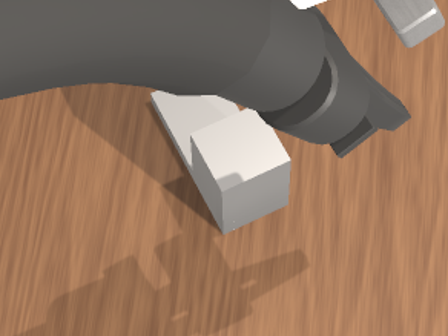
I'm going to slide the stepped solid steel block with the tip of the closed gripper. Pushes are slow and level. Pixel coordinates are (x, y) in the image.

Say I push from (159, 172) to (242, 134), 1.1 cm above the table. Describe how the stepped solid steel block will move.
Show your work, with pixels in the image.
In the image, it goes mostly right.
The center of mass is at (232, 159). Projected to the push's height, it's at (232, 170).
The push's line passes above the center of mass.
Pushing right, above the center of mass, turns it clockwise.
Answer: It slides, and turns clockwise by about 45° (seen from above).
